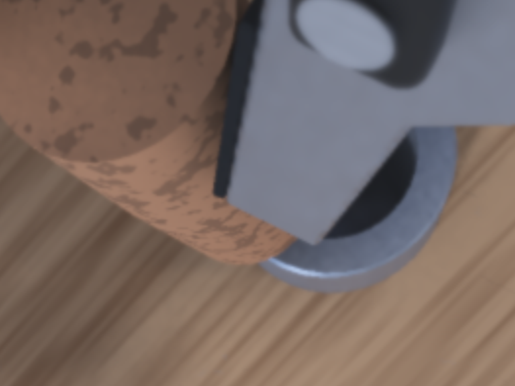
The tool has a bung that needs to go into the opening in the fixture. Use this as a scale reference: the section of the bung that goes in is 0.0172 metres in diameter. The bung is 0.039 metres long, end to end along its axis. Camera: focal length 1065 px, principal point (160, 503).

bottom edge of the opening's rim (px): (332, 238)
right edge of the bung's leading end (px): (317, 186)
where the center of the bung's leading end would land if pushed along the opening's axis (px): (254, 212)
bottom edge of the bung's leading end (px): (244, 264)
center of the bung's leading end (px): (246, 193)
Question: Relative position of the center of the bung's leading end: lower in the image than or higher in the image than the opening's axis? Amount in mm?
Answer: lower, 5.7 mm
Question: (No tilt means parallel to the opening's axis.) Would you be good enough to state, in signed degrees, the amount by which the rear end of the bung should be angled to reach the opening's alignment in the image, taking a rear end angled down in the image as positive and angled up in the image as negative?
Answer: +3°
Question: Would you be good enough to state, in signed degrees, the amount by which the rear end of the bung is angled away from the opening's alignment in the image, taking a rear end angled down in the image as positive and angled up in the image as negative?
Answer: -3°
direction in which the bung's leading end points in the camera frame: [0.32, 0.01, 0.95]
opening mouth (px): (333, 155)
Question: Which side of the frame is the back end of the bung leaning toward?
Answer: Left
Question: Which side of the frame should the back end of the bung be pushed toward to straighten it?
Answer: Right
